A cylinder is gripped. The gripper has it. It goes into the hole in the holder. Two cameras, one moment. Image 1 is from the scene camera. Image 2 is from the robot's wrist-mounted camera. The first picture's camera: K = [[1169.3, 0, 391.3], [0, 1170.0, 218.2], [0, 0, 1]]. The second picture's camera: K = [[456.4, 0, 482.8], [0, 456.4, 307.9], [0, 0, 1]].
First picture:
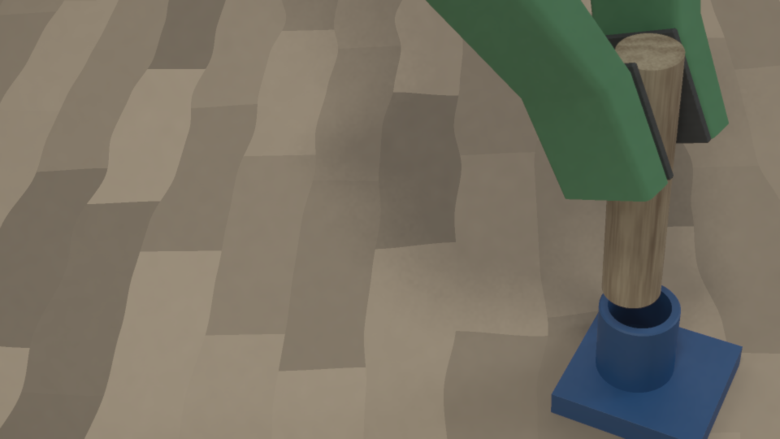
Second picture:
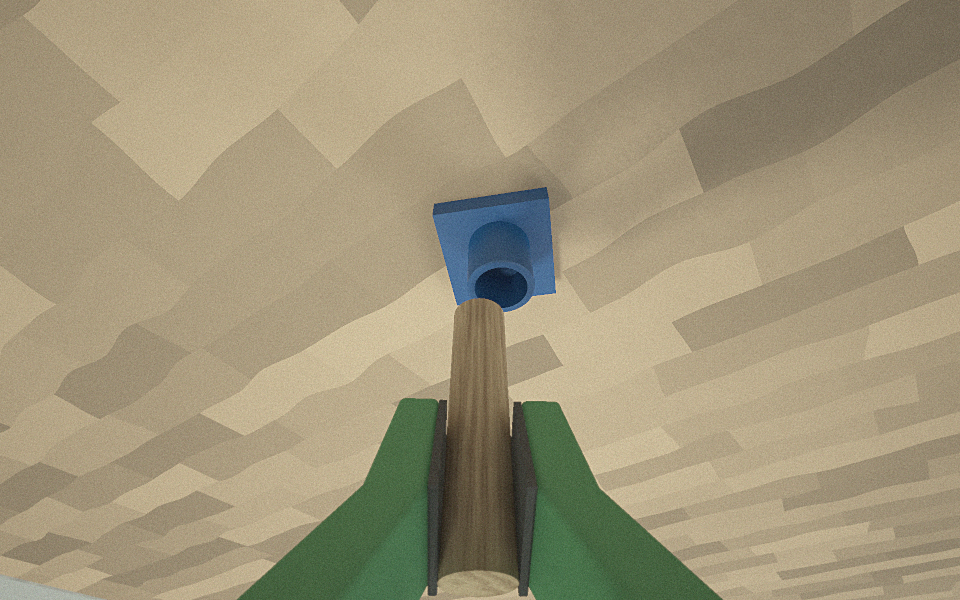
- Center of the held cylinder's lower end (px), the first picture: (631, 287)
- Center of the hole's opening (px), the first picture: (639, 305)
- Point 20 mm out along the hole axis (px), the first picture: (644, 246)
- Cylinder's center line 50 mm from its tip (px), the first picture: (644, 118)
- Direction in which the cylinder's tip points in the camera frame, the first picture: [0.07, 0.76, 0.64]
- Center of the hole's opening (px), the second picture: (501, 288)
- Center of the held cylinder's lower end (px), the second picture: (479, 317)
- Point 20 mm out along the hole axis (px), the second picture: (503, 337)
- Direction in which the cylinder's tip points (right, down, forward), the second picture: [0.00, -0.68, 0.74]
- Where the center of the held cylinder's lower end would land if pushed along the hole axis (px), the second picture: (479, 289)
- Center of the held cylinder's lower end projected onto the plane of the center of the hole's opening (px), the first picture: (628, 322)
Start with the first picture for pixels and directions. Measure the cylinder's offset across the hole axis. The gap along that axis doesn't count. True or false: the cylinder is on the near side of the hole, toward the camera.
True
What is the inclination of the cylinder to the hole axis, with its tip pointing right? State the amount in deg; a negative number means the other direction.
0
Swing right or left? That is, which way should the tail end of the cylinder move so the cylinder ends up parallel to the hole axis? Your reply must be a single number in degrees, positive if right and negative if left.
0
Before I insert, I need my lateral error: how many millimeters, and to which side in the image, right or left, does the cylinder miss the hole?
2 mm, left
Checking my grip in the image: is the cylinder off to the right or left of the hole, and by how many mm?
Left, 2 mm
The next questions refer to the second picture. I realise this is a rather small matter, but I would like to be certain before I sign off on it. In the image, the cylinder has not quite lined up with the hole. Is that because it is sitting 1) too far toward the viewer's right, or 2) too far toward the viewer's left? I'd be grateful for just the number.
2
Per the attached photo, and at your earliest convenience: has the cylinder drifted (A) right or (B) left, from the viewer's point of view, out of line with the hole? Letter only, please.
B
